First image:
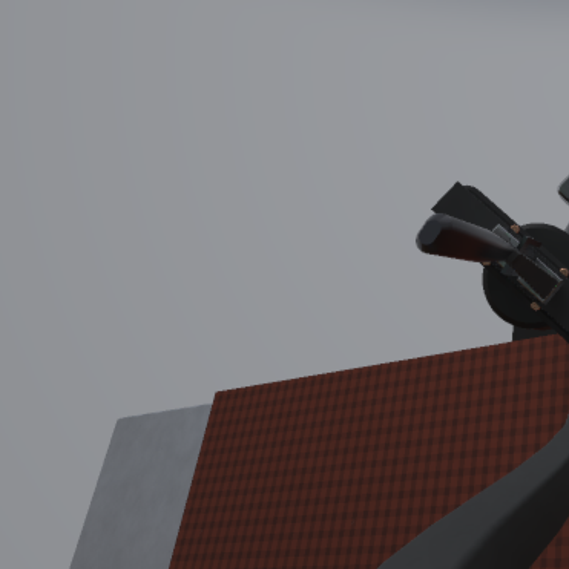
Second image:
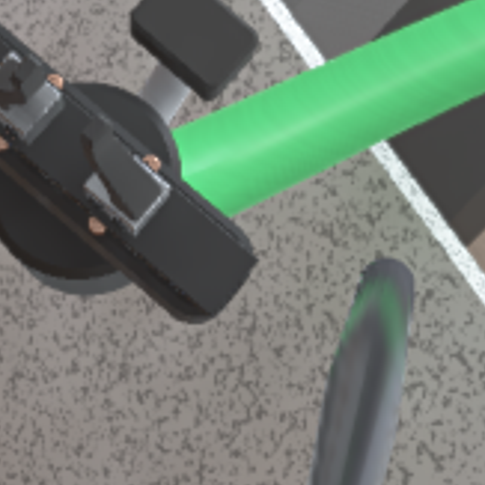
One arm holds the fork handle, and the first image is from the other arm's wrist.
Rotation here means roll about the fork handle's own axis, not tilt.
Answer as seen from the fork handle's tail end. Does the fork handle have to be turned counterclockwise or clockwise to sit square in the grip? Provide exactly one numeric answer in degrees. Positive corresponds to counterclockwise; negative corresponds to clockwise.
8
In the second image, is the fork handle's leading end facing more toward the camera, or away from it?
away
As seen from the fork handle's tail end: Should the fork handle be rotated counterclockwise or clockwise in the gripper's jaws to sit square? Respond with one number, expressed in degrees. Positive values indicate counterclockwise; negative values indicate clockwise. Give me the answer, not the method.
8
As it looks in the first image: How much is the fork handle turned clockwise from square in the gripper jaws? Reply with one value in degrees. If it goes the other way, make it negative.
-8
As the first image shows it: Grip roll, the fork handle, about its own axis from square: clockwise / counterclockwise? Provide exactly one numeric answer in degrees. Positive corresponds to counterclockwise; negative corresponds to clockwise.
8
